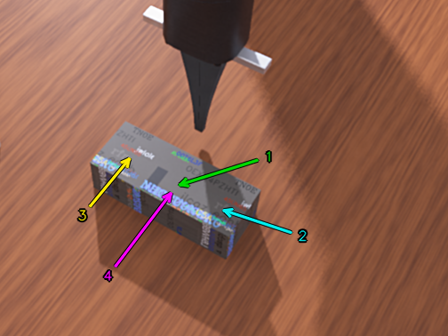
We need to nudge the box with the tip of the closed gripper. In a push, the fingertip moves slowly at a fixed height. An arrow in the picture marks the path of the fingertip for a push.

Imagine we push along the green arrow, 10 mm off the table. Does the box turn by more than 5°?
No.
